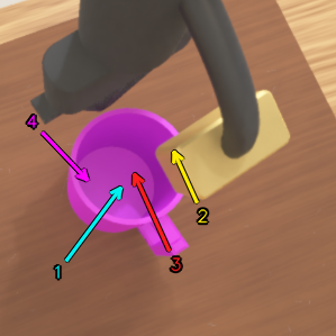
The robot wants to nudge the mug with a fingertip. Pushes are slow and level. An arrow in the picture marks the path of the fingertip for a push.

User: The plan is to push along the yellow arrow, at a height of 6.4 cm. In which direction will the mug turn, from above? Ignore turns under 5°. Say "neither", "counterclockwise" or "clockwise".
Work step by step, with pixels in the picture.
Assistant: The push goes from (196, 201) to (174, 152).
In the picture, it goes mostly up.
The center of mass is at (122, 185). Projected to the push's height, it's at (129, 178).
The push's line passes right of the center of mass.
Pushing up, right of the center of mass, turns it counterclockwise.
Answer: counterclockwise
